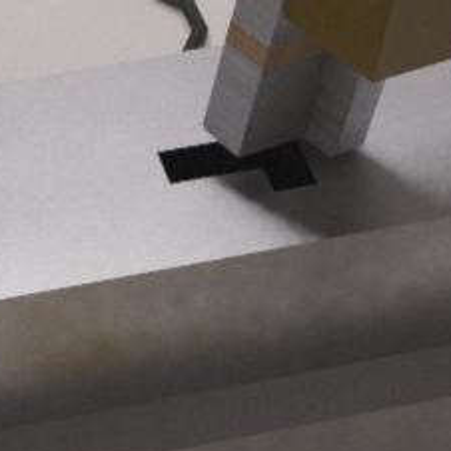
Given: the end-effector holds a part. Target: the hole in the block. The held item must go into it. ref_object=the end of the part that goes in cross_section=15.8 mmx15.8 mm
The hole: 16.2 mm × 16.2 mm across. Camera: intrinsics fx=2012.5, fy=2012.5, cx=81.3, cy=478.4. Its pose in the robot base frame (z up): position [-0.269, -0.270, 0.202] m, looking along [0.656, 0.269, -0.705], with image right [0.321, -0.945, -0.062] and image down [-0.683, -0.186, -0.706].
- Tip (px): [268, 128]
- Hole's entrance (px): [230, 155]
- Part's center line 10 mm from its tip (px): [290, 53]
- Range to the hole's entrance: 23.7 cm
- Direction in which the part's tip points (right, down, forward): [-0.19, 0.73, 0.66]
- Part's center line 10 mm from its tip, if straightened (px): [268, 54]
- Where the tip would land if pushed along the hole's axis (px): [268, 148]
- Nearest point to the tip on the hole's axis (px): [230, 136]

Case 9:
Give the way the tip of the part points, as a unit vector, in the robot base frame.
[-0.12, 0.22, -0.97]

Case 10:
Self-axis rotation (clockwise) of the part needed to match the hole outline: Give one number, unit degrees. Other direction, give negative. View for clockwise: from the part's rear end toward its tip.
27

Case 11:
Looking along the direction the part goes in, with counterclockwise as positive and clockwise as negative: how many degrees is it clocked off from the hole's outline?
27°

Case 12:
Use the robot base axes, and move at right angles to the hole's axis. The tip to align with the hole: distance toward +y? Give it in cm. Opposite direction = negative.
0.38

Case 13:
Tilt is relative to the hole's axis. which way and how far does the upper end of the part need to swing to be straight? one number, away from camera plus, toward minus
-4°

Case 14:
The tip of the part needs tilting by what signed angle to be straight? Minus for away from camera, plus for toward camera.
-4°

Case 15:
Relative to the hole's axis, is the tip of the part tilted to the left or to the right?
Left

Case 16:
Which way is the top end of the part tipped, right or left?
It's tipped right.

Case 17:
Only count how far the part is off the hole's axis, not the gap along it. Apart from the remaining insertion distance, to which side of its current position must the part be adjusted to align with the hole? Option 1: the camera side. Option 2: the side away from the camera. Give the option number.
1

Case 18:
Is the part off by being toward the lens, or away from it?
Away from the lens, 1.4 mm.

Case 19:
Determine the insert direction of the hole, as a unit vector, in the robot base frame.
[0.00, 0.00, -1.00]

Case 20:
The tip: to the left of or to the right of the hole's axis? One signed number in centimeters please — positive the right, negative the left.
0.43
